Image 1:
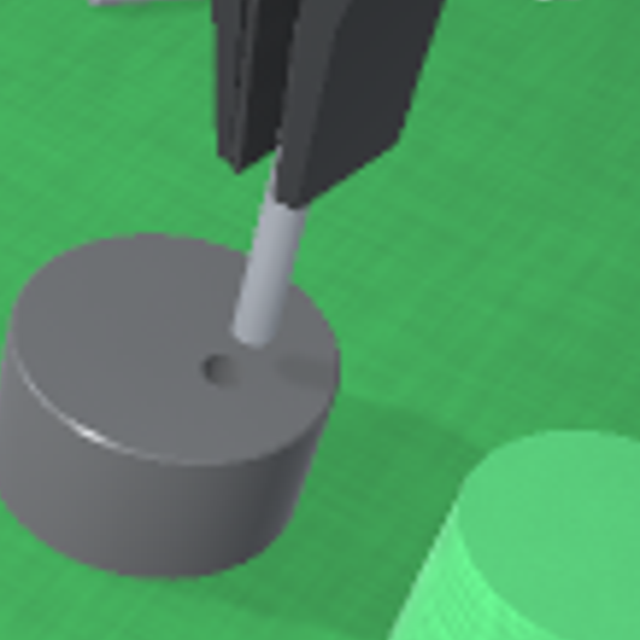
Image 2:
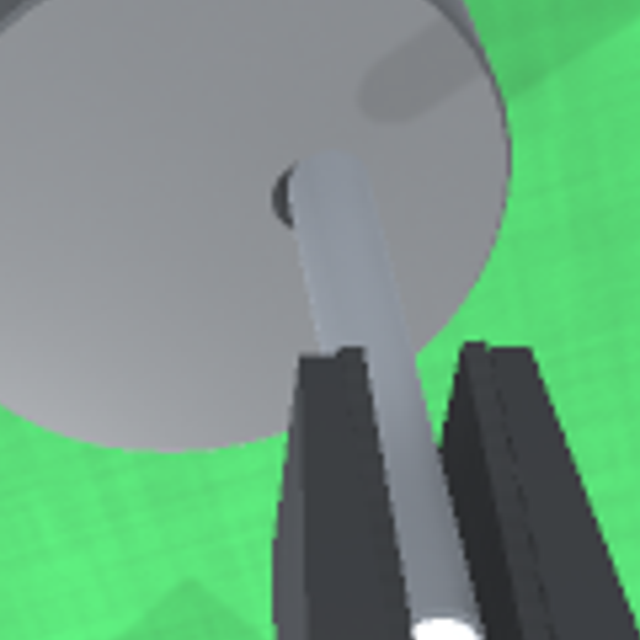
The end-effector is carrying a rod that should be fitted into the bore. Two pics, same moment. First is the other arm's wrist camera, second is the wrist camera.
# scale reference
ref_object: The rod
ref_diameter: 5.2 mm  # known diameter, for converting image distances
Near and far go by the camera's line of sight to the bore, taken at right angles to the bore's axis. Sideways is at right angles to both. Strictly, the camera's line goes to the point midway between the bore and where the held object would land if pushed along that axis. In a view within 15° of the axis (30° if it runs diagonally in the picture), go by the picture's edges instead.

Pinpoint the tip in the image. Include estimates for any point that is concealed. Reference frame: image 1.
[253, 333]
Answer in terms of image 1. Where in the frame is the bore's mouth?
[224, 371]
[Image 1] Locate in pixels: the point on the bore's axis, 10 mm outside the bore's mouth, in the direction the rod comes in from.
[242, 311]
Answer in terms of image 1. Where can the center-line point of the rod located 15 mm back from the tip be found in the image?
[277, 237]
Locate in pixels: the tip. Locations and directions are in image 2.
[327, 181]
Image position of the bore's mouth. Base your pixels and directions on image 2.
[314, 194]
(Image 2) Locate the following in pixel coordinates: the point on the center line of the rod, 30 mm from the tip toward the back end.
[400, 498]
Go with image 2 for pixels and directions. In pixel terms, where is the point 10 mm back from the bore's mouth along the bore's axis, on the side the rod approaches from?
[341, 285]
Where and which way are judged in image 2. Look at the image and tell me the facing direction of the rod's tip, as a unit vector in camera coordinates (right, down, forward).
[-0.02, -0.75, 0.67]
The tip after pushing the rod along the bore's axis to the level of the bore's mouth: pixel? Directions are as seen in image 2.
[316, 145]
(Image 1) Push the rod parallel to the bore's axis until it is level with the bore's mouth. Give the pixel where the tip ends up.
[245, 358]
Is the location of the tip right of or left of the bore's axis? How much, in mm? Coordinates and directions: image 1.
right, 2 mm
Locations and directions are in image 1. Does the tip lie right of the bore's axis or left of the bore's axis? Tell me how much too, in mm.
right, 2 mm
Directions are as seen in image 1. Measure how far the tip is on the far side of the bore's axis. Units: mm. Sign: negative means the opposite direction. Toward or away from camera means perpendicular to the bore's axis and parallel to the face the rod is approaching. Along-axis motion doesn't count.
3
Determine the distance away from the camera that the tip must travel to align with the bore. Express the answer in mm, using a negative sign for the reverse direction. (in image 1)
-3
